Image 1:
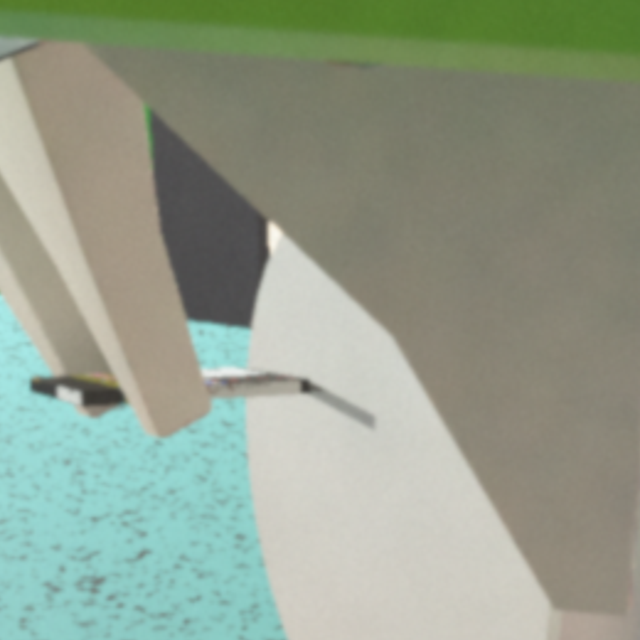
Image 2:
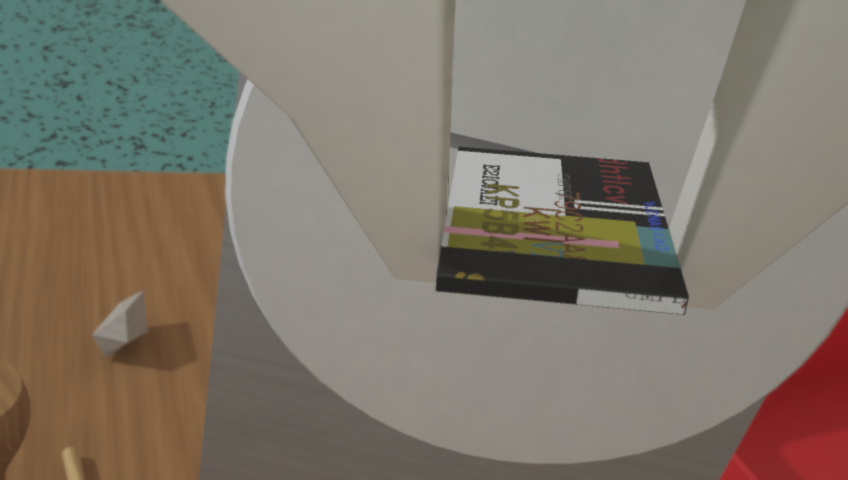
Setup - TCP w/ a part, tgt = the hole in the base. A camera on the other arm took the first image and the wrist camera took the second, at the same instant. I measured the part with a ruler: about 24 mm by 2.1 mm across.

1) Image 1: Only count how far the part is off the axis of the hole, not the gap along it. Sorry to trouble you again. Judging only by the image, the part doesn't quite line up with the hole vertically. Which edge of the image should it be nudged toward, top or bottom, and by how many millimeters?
Bottom, 5 mm

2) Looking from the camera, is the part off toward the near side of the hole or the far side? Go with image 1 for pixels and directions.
Near side

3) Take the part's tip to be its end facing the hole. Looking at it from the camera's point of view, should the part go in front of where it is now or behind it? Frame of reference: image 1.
behind

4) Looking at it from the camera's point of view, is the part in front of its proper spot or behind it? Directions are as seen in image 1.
front

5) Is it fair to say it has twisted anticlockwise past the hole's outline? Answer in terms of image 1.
Yes

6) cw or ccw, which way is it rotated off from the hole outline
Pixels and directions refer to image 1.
ccw

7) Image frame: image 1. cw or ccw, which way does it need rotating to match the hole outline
cw

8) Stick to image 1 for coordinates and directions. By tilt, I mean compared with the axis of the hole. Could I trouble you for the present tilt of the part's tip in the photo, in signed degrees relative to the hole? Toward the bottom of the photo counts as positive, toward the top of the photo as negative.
+3°
